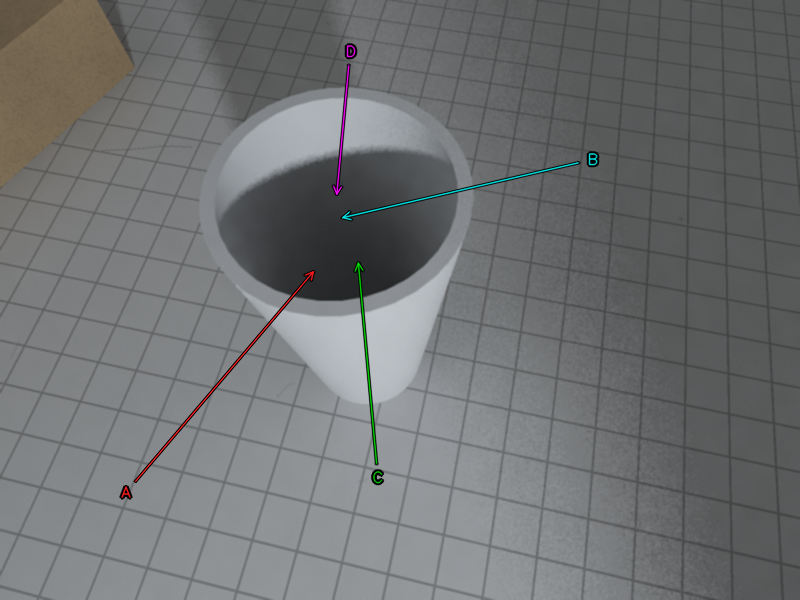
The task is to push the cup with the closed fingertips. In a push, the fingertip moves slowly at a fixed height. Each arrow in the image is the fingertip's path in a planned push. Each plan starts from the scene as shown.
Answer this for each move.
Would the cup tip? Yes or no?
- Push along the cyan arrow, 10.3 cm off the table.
Yes
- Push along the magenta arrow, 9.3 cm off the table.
Yes
